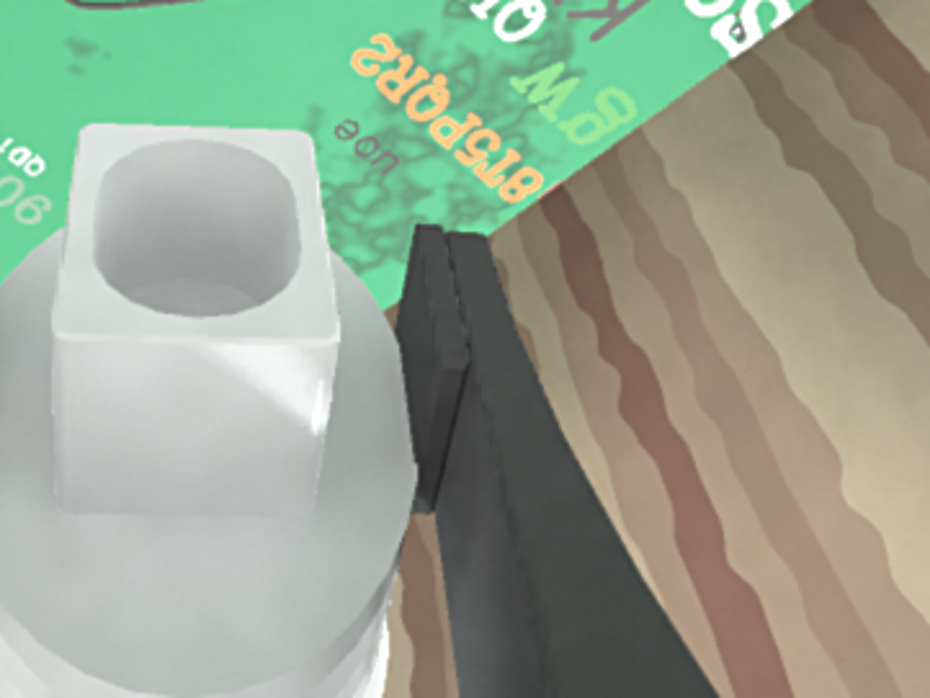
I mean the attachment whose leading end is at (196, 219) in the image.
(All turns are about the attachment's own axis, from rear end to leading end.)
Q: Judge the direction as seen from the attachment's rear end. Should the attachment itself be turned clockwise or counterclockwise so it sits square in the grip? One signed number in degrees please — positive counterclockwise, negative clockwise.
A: 3.2

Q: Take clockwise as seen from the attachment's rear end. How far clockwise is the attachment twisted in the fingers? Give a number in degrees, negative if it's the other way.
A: 3.2

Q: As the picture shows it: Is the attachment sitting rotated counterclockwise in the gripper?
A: Yes

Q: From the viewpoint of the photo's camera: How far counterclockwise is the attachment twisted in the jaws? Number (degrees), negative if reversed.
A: 3.2
